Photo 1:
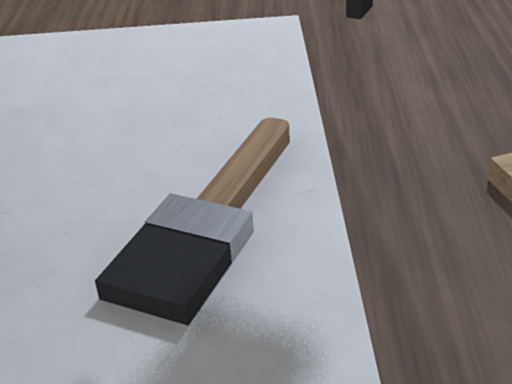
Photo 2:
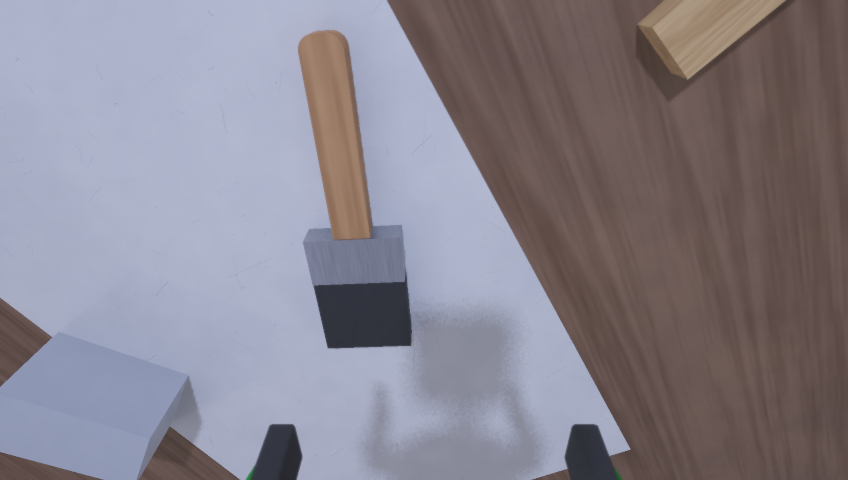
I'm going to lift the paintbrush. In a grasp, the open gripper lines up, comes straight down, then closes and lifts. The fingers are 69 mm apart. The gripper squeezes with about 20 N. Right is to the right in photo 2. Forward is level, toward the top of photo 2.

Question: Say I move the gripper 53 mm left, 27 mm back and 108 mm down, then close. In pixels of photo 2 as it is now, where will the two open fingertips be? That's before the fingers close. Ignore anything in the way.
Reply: [256, 280] and [393, 279]

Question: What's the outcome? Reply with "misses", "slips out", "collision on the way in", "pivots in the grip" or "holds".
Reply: misses
